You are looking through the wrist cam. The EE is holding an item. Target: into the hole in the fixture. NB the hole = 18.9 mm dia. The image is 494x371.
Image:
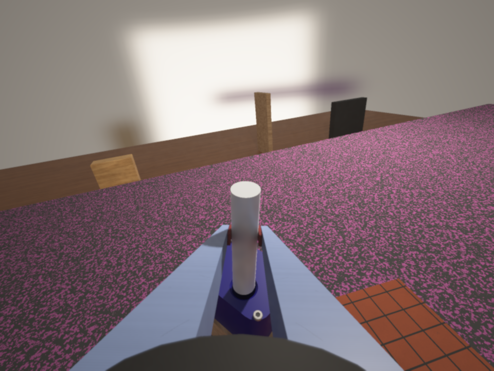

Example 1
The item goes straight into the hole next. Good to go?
Yes. It's lined up and straight, so slide it straight in.
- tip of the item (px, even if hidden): (243, 285)
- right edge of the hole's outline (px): (255, 287)
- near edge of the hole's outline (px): (243, 298)
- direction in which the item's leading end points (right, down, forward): [-0.02, 0.85, 0.53]
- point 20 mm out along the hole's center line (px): (244, 269)
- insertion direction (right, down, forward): [-0.03, 0.85, 0.53]
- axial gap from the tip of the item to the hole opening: 2 mm
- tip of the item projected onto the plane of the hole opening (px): (243, 286)
